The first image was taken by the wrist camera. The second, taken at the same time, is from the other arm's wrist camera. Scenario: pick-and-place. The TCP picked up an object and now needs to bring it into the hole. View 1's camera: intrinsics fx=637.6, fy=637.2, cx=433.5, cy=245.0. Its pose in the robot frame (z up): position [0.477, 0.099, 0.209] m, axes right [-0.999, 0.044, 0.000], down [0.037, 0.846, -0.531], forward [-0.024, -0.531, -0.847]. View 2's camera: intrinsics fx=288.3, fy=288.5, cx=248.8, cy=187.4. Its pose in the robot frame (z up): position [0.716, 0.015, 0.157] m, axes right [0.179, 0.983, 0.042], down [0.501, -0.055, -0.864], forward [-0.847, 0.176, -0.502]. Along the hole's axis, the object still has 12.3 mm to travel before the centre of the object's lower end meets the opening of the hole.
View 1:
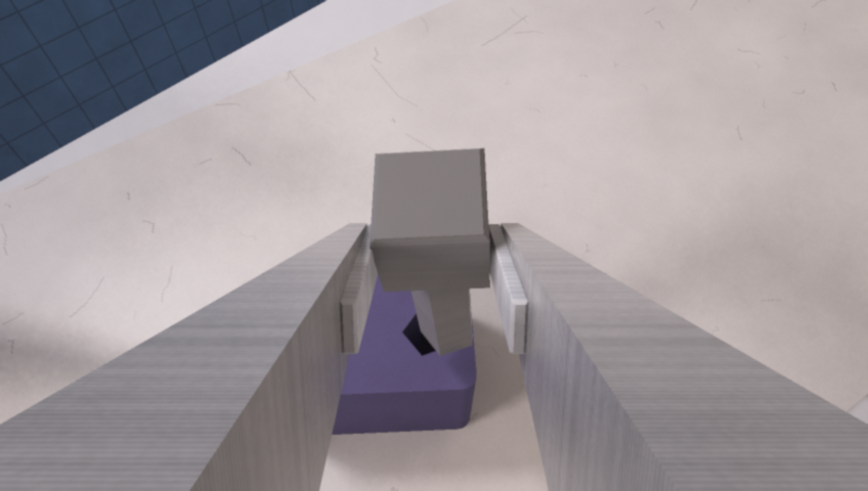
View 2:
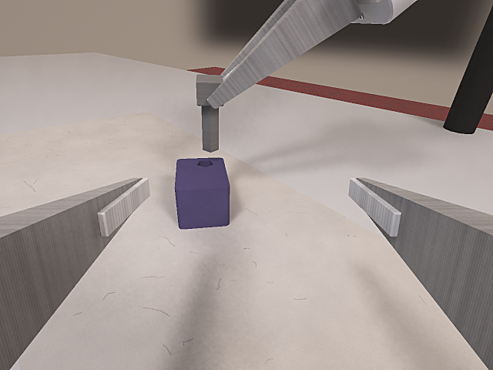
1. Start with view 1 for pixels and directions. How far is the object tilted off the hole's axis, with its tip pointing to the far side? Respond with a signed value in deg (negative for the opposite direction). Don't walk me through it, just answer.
1
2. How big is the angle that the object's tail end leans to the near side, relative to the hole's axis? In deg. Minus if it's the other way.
1
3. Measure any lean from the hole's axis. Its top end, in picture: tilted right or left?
left
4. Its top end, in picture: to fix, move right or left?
right
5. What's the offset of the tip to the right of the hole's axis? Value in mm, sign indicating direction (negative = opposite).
5.3
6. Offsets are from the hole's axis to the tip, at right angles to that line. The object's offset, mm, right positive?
5.3 mm
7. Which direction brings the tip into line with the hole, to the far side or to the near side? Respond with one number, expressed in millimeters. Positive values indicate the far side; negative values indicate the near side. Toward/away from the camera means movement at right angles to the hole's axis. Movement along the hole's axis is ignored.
5.2
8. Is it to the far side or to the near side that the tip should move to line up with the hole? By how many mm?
Far side, 5.2 mm
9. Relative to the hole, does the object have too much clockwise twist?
Yes.
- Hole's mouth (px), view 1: [429, 331]
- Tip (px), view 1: [449, 330]
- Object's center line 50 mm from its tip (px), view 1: [434, 228]
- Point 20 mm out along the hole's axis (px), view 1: [429, 298]
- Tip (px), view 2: [210, 148]
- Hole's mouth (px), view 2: [205, 163]
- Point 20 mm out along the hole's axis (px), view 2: [204, 142]
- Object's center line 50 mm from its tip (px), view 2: [209, 93]
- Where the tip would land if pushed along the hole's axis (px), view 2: [210, 161]
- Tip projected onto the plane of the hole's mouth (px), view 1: [448, 348]
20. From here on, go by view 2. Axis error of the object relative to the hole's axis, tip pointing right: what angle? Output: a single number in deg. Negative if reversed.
-1
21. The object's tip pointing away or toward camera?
away
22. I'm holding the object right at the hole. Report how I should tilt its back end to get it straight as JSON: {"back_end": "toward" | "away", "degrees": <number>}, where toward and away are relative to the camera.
{"back_end": "away", "degrees": 5}
